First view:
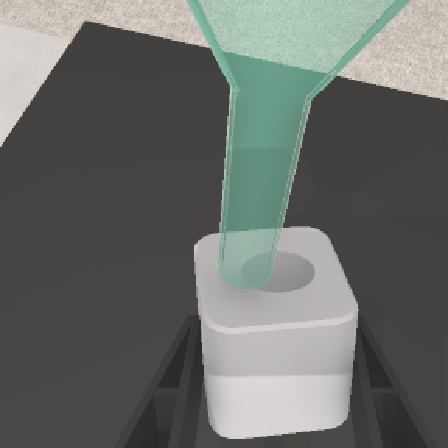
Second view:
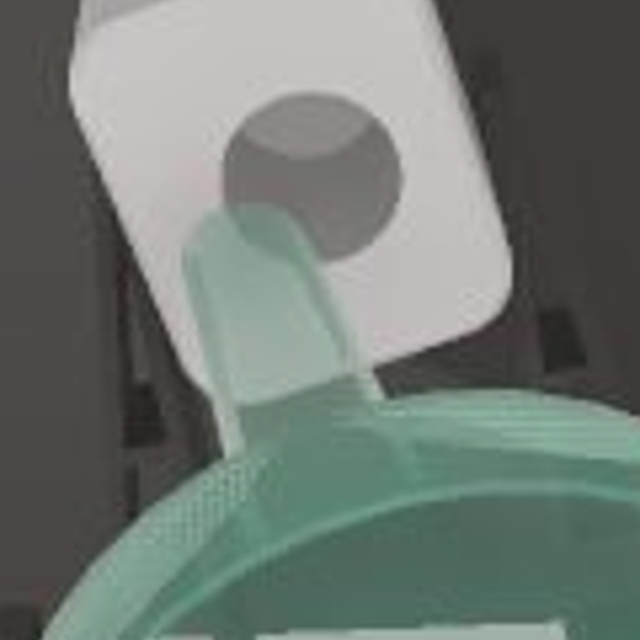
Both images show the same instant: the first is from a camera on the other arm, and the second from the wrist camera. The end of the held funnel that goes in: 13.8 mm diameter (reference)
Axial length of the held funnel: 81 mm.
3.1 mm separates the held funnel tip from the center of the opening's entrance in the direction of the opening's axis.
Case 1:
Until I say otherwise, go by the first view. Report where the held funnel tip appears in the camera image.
(244, 271)
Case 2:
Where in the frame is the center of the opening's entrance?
(277, 271)
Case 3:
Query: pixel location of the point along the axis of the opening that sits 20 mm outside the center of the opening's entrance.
(278, 184)
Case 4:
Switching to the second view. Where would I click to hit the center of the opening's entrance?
(311, 180)
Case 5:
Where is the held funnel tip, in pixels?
(245, 260)
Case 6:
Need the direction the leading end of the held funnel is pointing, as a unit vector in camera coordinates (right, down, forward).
[-0.20, -0.55, 0.81]
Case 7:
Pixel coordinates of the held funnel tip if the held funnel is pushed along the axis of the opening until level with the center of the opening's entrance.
(244, 247)
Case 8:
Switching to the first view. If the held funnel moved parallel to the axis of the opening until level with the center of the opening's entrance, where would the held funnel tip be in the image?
(244, 284)
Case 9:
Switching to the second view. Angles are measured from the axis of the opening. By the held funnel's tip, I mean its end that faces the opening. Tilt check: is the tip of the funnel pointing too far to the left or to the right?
left
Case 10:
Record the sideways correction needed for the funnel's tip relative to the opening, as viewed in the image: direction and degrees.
Right, 9°
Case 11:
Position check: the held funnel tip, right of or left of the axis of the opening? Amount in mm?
Left, 6 mm
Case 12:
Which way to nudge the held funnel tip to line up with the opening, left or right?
Right
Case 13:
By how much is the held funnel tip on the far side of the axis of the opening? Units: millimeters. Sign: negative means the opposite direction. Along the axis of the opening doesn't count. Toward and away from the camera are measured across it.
6
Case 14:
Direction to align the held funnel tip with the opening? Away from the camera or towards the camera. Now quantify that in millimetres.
Towards, 6 mm
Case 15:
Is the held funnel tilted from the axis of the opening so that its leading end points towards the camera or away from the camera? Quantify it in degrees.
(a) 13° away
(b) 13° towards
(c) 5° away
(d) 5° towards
d
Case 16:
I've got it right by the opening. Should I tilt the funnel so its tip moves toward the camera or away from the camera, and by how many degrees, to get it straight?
Tip away from the camera, 5°
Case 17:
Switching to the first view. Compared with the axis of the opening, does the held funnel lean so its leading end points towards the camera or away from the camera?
Away
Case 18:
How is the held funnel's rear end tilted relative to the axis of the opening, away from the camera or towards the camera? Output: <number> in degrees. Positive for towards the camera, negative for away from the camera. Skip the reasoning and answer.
6
